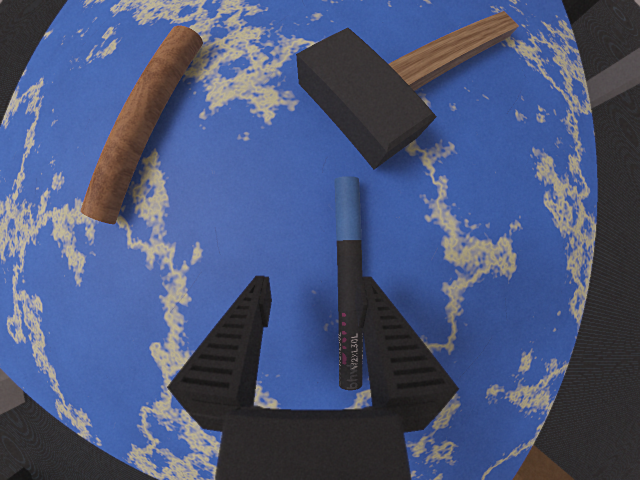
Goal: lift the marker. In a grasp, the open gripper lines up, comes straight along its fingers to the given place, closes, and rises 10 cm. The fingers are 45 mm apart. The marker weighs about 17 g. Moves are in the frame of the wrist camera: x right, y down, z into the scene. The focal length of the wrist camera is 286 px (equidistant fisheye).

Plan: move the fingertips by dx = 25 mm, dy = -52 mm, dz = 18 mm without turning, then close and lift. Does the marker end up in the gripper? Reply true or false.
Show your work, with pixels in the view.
Open fingertips: (318, 194) and (393, 196)
Their height above the table: 26 mm
Way in: clear.
Between the pads: nothing. They close 6 mm short of it.
Answer: false
